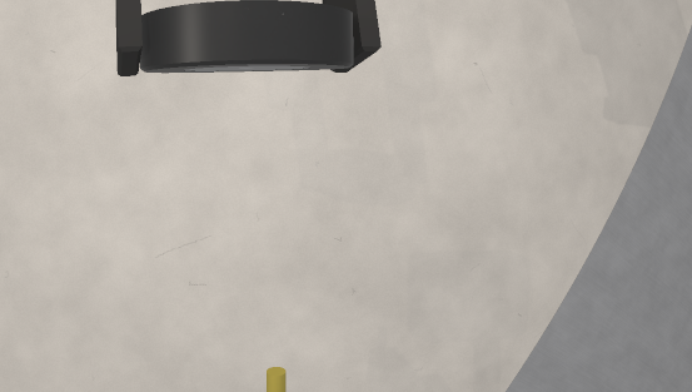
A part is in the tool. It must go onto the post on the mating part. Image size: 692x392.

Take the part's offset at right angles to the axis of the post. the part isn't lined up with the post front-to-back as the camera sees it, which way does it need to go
forward, toward the camera
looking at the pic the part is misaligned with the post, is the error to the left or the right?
to the left
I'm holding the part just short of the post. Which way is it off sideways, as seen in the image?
Left.
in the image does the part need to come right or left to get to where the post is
right
